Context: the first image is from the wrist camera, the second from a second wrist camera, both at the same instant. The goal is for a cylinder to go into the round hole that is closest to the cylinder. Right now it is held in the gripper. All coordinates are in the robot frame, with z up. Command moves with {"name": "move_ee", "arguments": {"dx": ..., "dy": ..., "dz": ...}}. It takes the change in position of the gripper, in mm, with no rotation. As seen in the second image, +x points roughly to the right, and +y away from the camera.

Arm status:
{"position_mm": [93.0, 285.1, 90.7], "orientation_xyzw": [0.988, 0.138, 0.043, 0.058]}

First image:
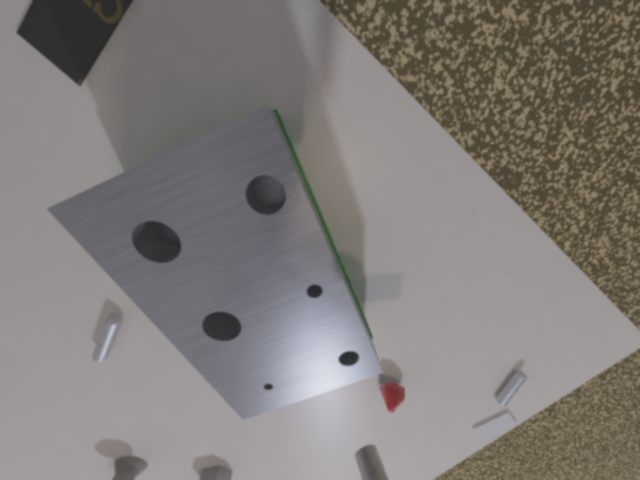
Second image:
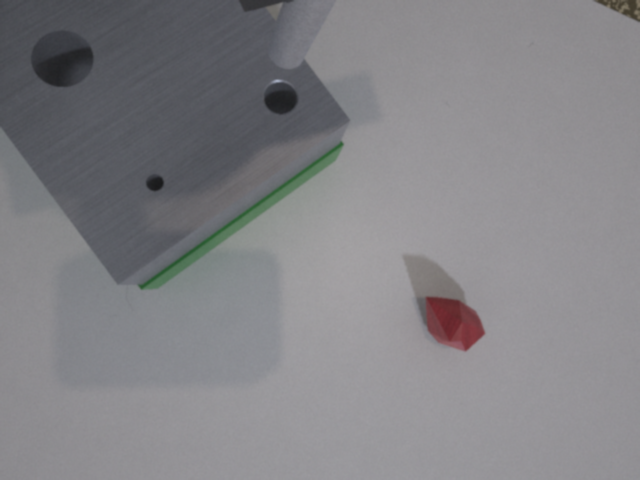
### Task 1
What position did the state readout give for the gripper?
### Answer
[93.0, 285.1, 90.7]
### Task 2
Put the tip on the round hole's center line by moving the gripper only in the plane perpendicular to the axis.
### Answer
{"name": "move_ee", "arguments": {"dx": -0.6, "dy": 3.9, "dz": 0.0}}
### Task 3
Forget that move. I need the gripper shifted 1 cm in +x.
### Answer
{"name": "move_ee", "arguments": {"dx": 10.0, "dy": 0.0, "dz": 0.0}}
